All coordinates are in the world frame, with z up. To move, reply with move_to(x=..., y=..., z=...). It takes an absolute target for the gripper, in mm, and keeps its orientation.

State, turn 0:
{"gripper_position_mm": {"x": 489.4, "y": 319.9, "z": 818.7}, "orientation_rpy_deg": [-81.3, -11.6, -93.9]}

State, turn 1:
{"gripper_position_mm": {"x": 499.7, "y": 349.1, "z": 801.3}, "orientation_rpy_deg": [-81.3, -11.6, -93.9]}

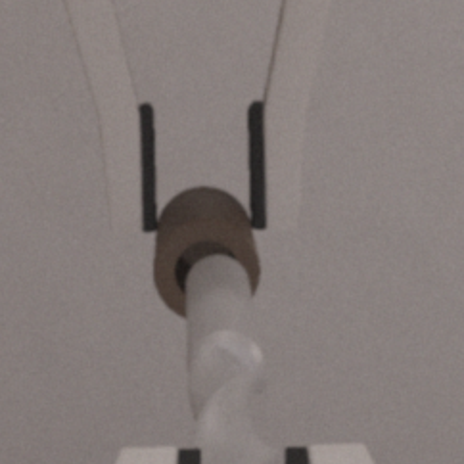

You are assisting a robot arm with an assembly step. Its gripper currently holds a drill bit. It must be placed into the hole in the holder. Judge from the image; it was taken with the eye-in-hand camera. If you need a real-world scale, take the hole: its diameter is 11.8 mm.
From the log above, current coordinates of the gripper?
{"x": 499.7, "y": 349.1, "z": 801.3}
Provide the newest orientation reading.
[-81.3, -11.6, -93.9]
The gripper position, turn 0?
{"x": 489.4, "y": 319.9, "z": 818.7}
